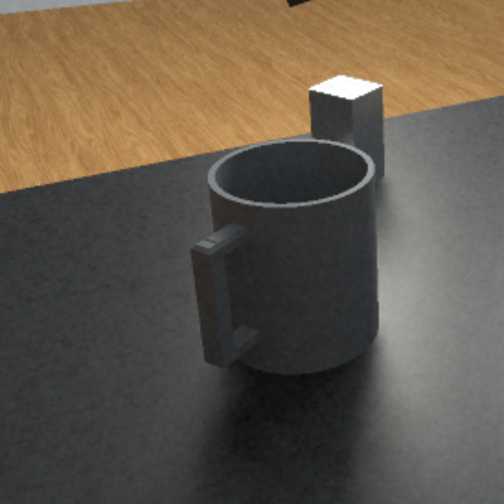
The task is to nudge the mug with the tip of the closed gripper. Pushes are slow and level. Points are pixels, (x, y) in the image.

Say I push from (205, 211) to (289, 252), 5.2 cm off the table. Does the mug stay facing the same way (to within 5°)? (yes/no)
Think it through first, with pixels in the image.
In the image, it goes mostly right.
The center of mass is at (292, 268). Projected to the push's height, it's at (291, 252).
The push's line passes through the center of mass.
Pushing right, through the center of mass, slides it with almost no turn.
Answer: yes
